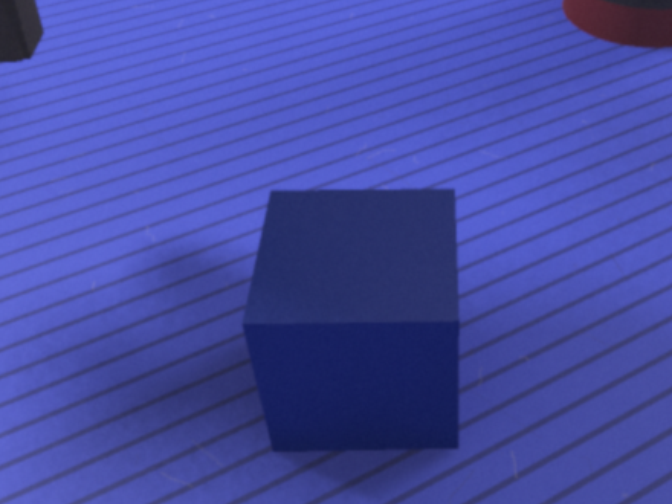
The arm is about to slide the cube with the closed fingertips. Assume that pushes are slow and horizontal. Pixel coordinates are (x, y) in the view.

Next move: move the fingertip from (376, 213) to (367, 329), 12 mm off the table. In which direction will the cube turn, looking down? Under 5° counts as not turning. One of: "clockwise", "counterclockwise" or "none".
none
